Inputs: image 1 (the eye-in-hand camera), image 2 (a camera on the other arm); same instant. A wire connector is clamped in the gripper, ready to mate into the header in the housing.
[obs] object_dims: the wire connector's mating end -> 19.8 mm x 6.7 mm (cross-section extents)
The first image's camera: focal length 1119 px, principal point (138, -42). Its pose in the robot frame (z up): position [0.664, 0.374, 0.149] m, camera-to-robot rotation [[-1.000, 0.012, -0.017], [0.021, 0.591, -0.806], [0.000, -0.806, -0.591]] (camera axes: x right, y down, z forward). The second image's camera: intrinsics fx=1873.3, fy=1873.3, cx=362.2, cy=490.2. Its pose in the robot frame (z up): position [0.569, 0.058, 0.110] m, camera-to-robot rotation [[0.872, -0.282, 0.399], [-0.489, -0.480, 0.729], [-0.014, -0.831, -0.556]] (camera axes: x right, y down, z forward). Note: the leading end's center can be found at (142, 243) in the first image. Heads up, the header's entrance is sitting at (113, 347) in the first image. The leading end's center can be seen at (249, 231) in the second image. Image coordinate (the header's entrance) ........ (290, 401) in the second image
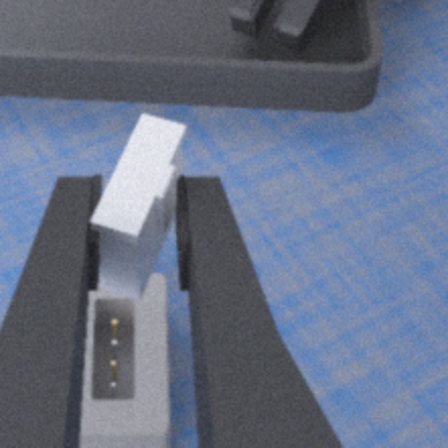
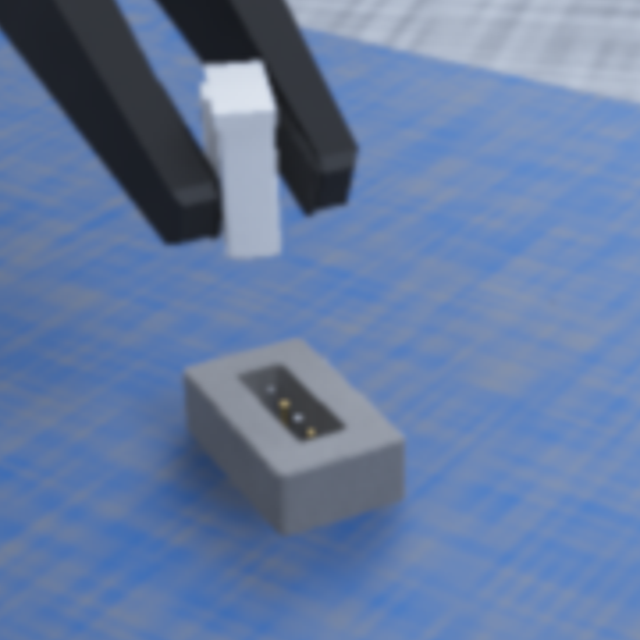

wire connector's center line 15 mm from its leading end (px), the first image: (140, 187)
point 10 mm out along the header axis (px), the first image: (113, 311)
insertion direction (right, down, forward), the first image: [0.00, 0.81, 0.59]
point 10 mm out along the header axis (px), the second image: (287, 337)
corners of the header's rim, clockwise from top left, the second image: (234, 375), (281, 362), (349, 428), (299, 443)
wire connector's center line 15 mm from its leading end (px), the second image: (240, 117)
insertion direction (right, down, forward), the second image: [0.01, 0.83, 0.56]
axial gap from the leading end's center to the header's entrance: 0.0270 m
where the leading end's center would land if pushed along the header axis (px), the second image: (258, 412)
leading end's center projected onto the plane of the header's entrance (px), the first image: (142, 345)

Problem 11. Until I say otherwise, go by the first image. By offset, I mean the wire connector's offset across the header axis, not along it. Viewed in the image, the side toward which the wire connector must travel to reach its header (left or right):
Left

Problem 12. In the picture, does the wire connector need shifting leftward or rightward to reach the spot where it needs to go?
It needs shifting leftward.

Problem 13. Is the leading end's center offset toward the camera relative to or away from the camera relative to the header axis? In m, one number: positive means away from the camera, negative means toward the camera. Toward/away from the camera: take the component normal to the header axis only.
0.0003

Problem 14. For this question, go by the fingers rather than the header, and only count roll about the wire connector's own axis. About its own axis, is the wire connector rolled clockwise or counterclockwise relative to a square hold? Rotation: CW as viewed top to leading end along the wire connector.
clockwise

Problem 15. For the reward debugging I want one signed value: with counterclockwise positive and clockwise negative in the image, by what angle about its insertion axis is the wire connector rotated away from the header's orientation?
-20.7°

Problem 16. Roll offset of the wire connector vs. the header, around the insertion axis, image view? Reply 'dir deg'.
cw 20.7

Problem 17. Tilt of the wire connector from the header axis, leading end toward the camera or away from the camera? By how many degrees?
away, 5.8°

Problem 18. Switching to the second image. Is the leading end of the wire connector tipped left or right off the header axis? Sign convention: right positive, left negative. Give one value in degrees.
1.1
